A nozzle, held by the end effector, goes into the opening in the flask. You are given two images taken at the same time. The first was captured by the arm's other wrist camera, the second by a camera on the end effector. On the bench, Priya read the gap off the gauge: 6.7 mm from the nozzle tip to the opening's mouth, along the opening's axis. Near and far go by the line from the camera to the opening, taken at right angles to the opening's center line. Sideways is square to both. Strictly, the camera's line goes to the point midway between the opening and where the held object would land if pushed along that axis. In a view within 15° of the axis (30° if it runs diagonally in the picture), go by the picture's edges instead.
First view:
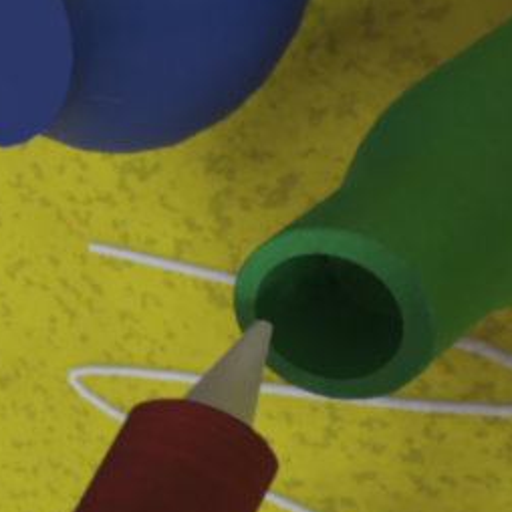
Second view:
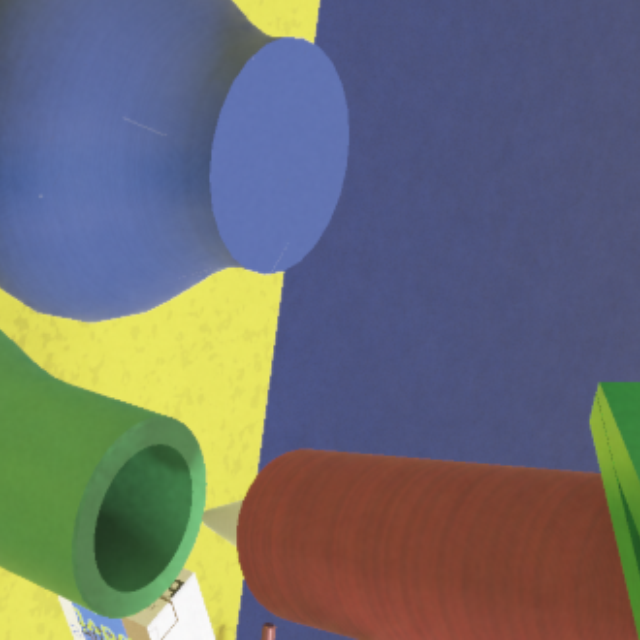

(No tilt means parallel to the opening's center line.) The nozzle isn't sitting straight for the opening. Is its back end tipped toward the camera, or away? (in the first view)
Away
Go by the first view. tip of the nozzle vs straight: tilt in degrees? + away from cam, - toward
-13.4°
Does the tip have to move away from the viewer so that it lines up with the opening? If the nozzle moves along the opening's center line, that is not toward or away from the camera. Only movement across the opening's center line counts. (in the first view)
No
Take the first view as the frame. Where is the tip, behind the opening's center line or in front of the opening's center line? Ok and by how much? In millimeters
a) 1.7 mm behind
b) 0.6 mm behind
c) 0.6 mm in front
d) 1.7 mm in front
a
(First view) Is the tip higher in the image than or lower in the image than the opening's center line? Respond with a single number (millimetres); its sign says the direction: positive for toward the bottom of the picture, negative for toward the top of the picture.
-4.1
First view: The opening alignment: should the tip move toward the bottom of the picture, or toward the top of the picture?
Down
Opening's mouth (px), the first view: (324, 318)
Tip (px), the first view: (263, 325)
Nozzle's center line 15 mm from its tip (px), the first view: (214, 415)
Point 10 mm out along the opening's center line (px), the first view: (280, 353)
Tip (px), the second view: (209, 517)
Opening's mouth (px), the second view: (145, 518)
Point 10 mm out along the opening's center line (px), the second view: (208, 543)
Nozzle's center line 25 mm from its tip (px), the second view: (337, 540)
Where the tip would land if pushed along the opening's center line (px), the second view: (168, 501)
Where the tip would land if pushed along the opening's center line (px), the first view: (292, 303)
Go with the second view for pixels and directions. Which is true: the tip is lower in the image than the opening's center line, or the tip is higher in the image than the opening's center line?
Higher
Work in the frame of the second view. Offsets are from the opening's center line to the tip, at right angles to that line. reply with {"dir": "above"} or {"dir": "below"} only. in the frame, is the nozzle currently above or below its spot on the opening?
{"dir": "above"}
